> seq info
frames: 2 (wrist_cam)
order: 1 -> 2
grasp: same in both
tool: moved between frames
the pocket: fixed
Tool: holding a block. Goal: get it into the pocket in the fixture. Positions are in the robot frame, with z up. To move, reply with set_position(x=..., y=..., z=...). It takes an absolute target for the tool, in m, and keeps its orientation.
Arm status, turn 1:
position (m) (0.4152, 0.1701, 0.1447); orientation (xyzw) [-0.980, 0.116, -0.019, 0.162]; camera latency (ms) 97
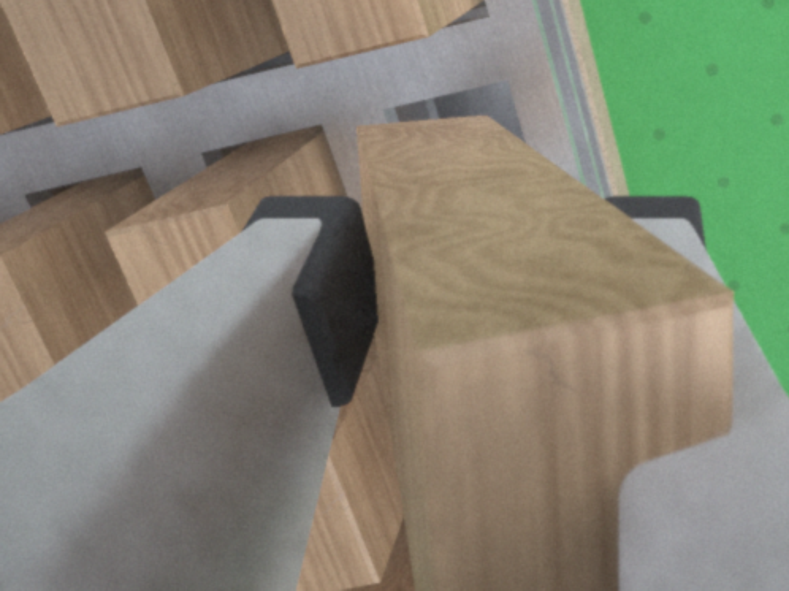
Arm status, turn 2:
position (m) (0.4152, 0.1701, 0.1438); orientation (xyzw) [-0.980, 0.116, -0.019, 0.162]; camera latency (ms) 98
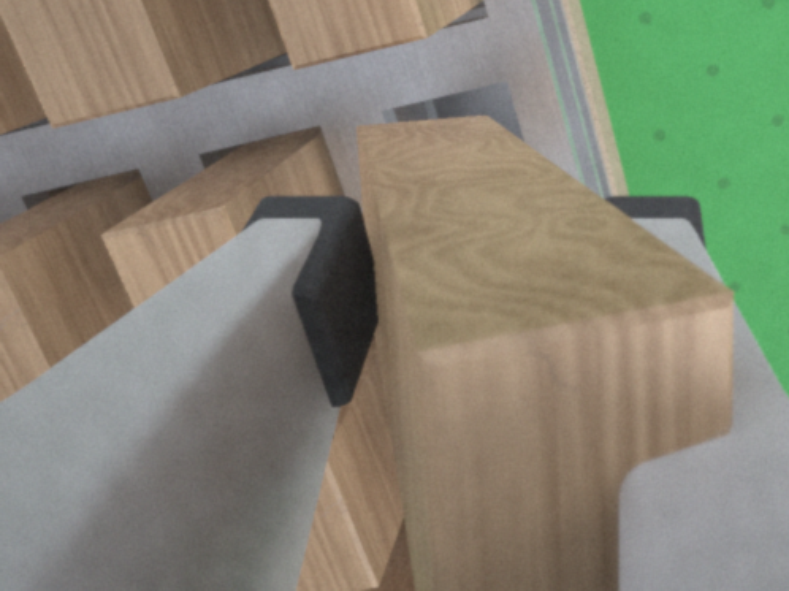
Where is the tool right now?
(0.4152, 0.1701, 0.1438)
